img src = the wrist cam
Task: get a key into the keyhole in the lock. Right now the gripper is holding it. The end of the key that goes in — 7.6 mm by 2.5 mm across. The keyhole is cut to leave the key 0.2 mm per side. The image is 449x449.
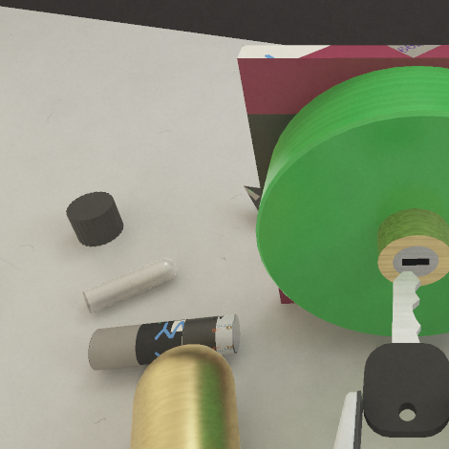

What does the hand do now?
Tilt the key's rear end 3° right and 4° closer to the camera, pivoting on its tip. Shift the key 2.7 mm right and 4.7 mm farther from the camera. Then guide it straight in.
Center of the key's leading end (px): (407, 273)
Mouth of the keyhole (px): (415, 261)
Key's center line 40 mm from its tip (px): (407, 426)
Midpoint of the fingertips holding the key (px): (407, 398)
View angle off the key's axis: 54°
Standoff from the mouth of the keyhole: 8.1 mm
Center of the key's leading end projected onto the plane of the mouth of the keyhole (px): (405, 251)
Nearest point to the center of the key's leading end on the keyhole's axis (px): (417, 284)
